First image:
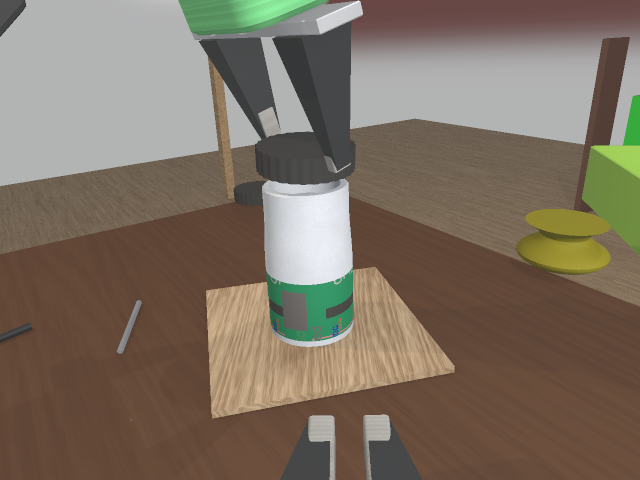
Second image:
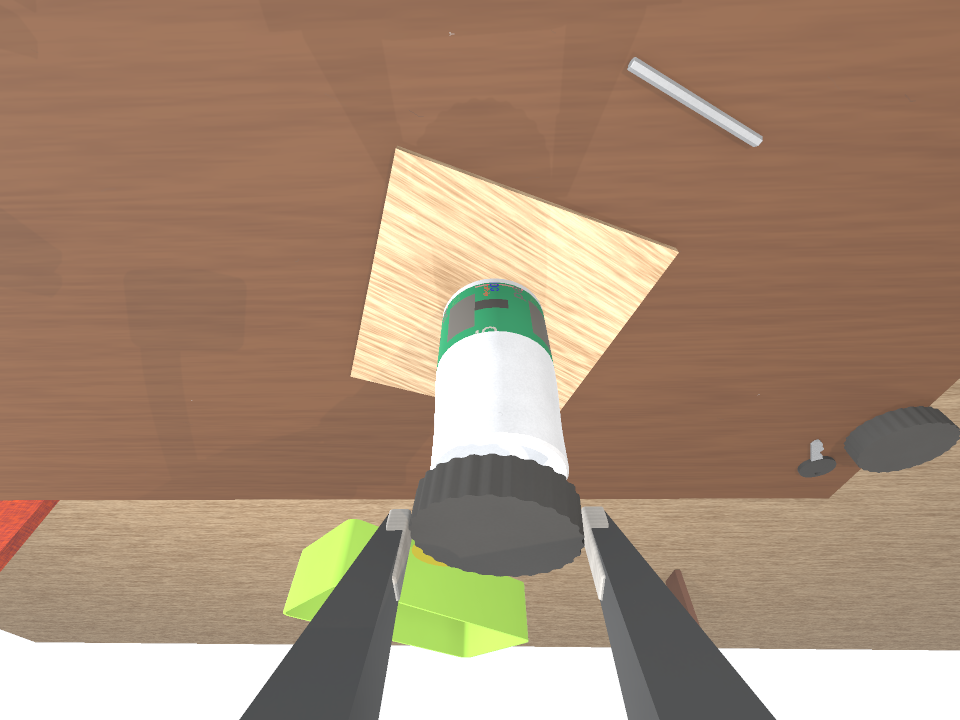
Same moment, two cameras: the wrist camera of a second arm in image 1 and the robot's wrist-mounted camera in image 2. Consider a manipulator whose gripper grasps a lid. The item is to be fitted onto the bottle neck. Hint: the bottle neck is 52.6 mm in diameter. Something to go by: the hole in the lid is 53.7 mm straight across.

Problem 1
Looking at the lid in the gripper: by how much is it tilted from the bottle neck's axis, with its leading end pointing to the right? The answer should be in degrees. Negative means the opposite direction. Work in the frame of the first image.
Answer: -2
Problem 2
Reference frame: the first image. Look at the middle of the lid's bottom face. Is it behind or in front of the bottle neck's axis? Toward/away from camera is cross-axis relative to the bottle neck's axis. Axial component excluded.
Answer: in front
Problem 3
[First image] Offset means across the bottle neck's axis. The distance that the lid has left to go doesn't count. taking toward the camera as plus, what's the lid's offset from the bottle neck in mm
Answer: +0.9 mm
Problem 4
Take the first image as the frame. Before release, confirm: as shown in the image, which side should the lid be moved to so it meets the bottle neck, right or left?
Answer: Left
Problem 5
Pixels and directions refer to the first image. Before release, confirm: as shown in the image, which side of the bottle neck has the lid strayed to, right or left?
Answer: Right
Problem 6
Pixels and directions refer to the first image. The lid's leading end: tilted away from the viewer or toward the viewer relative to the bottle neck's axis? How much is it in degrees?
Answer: 4 degrees away
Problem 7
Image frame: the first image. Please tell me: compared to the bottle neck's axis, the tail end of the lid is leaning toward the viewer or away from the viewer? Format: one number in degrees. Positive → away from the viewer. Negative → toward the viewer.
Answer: -4
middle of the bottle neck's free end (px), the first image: (305, 183)
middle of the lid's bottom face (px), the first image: (305, 167)
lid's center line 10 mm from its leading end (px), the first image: (305, 151)
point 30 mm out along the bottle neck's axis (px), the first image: (302, 133)
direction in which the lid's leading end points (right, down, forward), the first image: [0.00, 0.89, 0.45]
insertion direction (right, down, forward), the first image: [0.04, 0.92, 0.38]
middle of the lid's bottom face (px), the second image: (496, 502)
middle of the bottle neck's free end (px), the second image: (499, 477)
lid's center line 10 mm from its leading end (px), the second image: (495, 529)
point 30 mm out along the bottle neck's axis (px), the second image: (502, 559)
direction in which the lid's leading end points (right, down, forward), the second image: [0.09, -0.66, 0.74]
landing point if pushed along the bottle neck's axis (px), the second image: (496, 478)
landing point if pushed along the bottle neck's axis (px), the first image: (306, 183)
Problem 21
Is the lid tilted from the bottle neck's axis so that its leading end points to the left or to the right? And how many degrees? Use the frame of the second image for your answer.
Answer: 5 degrees right
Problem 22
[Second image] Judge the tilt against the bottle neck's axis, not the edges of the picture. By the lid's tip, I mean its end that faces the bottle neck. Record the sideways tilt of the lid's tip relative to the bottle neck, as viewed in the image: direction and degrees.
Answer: Right, 5°
